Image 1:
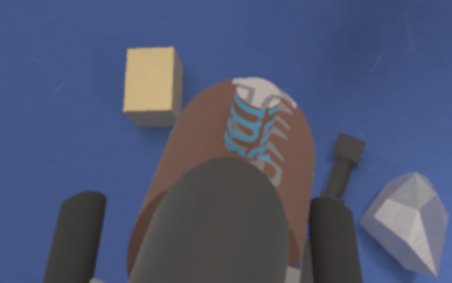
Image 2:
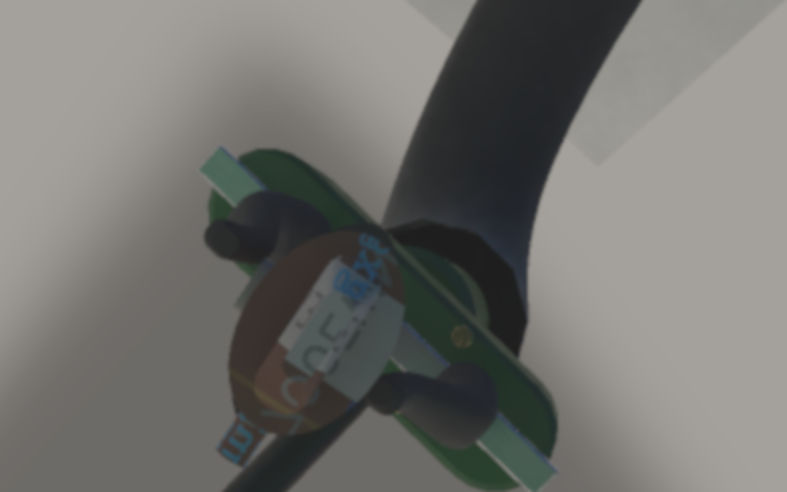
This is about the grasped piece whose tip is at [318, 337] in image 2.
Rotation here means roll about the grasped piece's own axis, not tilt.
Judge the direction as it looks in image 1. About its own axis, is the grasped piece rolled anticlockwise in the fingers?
No
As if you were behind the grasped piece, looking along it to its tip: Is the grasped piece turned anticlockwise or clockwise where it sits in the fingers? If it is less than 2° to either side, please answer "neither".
Clockwise
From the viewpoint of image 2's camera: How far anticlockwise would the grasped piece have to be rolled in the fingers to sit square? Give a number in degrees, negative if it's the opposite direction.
-10
